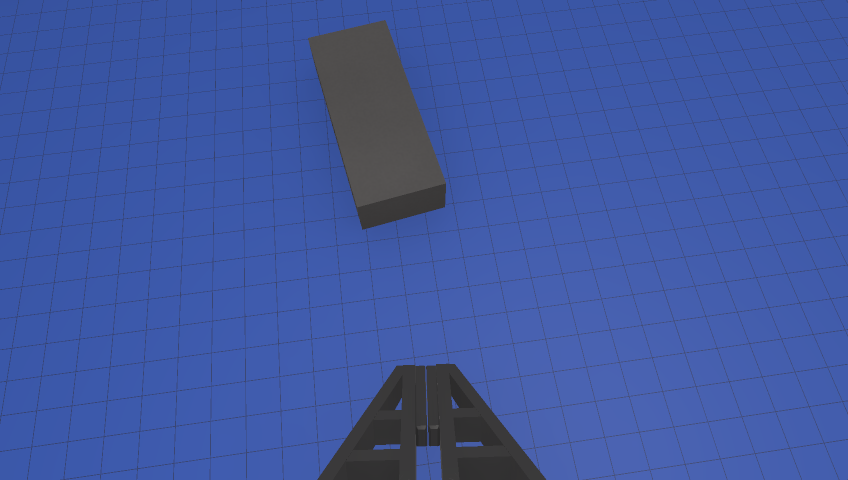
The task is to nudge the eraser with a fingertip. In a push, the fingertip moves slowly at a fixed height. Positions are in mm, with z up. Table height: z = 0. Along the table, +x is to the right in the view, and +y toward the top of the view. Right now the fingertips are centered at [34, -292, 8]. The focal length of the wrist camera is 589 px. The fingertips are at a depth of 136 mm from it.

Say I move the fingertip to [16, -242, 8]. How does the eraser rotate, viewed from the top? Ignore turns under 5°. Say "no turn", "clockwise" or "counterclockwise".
clockwise

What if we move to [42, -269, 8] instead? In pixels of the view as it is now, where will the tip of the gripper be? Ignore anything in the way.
[457, 278]

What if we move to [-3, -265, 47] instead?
[229, 187]
